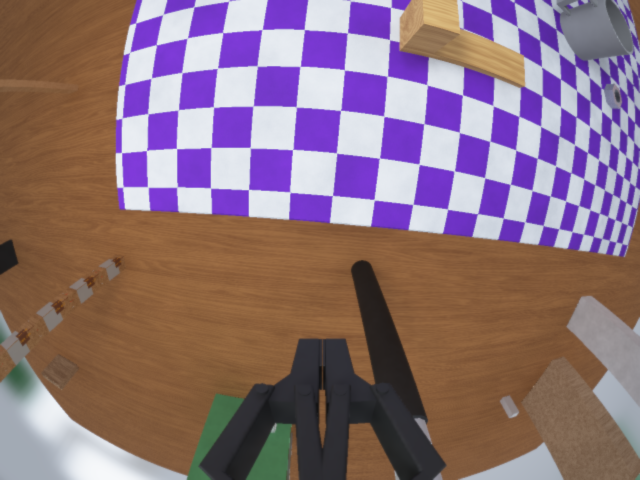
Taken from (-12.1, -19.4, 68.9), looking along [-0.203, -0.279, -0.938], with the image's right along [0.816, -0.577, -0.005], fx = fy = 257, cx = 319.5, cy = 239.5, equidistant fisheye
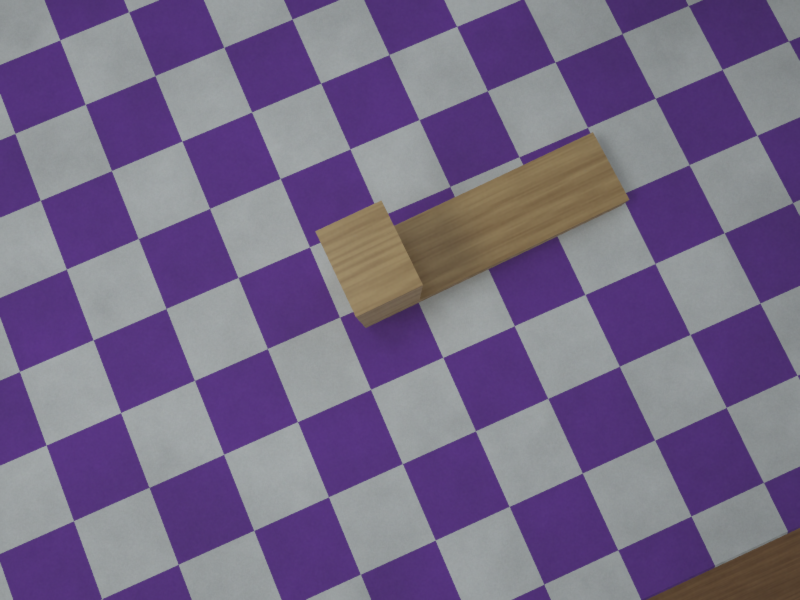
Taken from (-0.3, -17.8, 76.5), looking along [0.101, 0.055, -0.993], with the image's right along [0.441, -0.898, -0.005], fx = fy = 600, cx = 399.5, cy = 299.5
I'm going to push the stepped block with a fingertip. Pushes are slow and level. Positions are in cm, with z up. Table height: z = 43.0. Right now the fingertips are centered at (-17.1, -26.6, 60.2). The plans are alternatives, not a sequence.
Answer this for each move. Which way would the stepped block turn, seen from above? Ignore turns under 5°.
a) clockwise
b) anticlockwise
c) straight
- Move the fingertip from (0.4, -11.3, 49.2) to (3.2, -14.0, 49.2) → c
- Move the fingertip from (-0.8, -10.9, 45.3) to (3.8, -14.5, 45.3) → c
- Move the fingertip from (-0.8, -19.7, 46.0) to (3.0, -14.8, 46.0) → a
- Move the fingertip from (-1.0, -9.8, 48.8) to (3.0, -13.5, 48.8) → c
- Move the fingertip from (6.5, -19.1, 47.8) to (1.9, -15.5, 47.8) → a
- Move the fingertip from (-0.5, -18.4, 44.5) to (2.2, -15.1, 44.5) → a
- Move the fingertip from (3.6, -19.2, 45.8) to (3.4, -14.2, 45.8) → a
